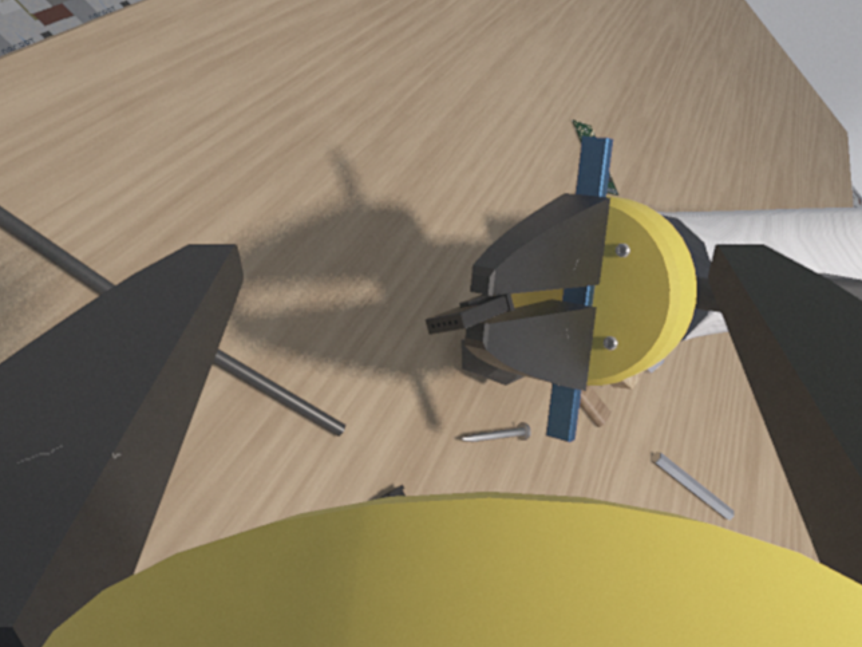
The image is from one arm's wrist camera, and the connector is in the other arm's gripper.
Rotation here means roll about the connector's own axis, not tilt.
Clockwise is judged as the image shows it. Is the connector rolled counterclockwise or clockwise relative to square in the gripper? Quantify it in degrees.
Counterclockwise, 19°

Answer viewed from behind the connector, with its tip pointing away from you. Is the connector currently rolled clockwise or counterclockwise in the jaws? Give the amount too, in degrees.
Clockwise, 19°

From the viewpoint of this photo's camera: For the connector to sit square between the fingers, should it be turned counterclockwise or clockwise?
Clockwise
